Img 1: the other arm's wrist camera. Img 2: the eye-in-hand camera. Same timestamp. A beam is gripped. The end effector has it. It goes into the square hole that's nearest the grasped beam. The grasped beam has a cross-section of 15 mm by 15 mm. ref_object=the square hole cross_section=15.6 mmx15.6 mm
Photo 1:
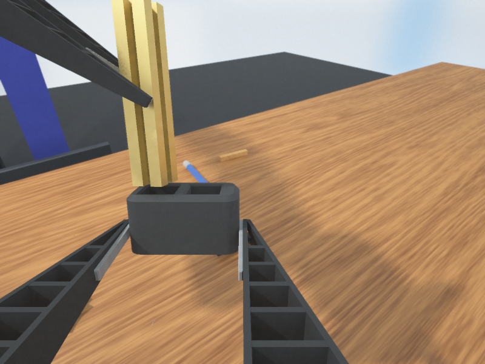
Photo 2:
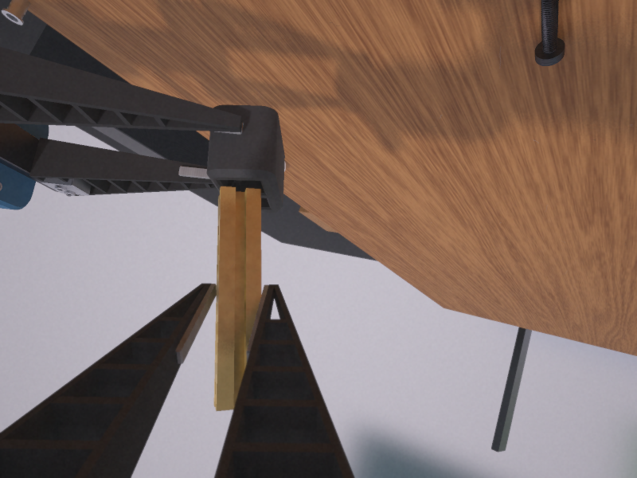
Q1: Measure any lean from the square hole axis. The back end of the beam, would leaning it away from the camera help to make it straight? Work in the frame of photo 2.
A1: Yes
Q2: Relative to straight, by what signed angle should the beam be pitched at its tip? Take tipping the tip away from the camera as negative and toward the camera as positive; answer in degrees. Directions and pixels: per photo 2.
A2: +2.9°
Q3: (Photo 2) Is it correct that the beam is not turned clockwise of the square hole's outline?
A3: No
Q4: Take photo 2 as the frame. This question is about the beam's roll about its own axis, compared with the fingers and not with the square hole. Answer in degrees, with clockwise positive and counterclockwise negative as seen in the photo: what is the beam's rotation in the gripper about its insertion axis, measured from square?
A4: +16.2°
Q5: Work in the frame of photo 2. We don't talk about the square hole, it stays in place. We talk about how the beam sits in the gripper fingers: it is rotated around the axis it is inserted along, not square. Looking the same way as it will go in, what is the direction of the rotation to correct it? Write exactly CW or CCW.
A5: CCW
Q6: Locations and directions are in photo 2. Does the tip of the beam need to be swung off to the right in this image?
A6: Yes.
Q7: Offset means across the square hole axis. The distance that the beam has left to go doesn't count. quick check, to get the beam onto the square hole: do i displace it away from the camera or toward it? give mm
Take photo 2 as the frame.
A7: away from the camera, 1.2 mm
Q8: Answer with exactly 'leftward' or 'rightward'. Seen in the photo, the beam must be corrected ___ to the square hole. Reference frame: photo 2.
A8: rightward
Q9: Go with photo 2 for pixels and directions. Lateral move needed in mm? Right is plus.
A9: 1.3 mm
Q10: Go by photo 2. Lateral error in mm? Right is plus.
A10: -1.3 mm
